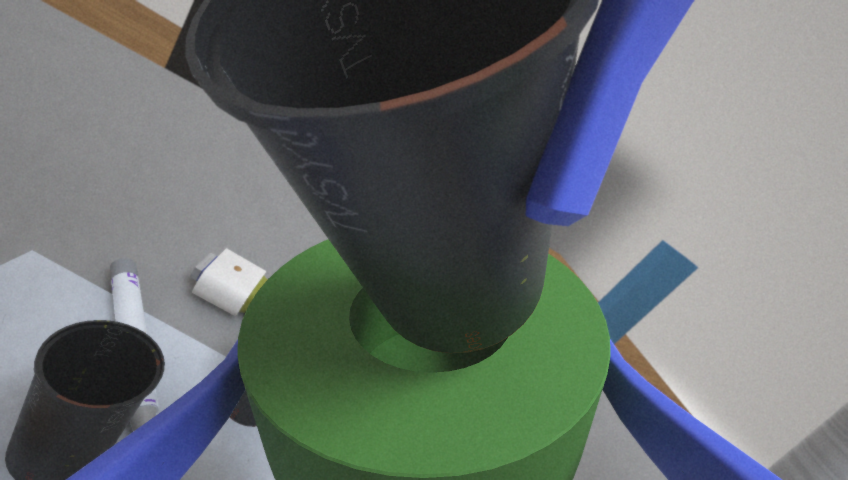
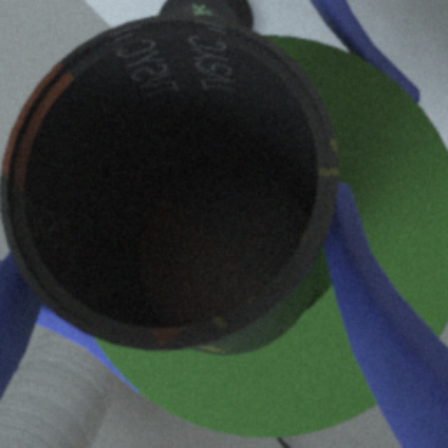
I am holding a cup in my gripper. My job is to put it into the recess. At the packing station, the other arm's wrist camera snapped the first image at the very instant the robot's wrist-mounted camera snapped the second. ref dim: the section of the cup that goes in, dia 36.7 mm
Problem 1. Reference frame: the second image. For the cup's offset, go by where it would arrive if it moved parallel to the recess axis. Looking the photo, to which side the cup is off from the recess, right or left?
Left
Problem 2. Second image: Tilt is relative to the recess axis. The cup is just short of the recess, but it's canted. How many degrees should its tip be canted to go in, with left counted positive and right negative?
+9°
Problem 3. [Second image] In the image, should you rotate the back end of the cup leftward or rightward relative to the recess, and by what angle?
Rightward, 9°
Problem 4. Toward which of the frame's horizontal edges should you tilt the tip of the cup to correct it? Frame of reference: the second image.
Toward the top edge
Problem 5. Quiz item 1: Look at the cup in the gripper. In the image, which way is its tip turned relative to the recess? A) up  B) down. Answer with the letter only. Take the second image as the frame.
B
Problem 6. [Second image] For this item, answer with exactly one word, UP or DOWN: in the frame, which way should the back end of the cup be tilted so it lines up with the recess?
DOWN
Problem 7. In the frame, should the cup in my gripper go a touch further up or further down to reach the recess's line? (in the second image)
up
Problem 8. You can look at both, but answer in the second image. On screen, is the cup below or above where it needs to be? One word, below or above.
below
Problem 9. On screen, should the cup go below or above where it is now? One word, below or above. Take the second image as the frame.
above
